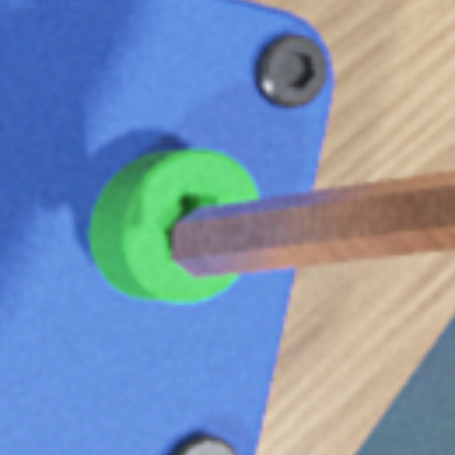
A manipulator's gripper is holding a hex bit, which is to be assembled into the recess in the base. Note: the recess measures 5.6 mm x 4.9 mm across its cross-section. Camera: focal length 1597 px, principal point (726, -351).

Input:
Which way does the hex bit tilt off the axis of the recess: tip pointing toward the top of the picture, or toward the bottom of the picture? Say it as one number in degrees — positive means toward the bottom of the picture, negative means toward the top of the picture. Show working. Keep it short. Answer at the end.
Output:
Tip at (195, 243)
20 mm back along its center line: (381, 218)
If it were straight, that would be at (326, 245)
The difference has a component of 27.3 px toward the top of the picture
At about 15.65 px/mm, that's 27.3 / 15.65 = 1.7 mm
Its tail end leans asin(1.7 / 20) = 5° that way, so its tip points toward the bottom of the picture
Answer: +5
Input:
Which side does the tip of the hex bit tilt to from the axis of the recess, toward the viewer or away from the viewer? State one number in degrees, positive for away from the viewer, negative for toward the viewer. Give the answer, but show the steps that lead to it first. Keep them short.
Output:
If it were straight, the hex bit would be seen about 25° from end-on
It's seen about 38° from end-on
Its tail end leans 38 - 25 = 13° away from the viewer, so its tip points toward the viewer
Answer: -13
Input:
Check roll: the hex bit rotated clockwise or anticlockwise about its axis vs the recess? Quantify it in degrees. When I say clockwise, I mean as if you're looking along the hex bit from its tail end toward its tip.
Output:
clockwise, 22°
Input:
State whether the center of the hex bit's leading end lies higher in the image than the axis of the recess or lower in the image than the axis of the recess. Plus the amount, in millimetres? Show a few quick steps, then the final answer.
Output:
Tip at (195, 243), recess at (197, 224)
Gap along the axis ≈ 9.4 mm
Pushed straight in, it lands at (143, 242)
Its miss has a component of 17.9 px toward the bottom of the picture
Scale that way ≈ 13.26 px/mm
Offset = 17.9 / 13.26 = 1.3 mm
Answer: lower, 1.3 mm
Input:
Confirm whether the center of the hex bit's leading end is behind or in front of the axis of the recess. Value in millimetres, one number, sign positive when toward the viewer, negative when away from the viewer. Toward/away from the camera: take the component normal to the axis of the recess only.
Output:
+4.4
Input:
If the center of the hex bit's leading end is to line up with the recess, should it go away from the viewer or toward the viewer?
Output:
away
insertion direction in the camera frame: [-0.67, 0.25, 0.70]
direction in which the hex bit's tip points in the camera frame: [-0.82, 0.27, 0.51]
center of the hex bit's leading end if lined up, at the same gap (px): (250, 224)
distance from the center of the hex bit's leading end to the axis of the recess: 4.6 mm
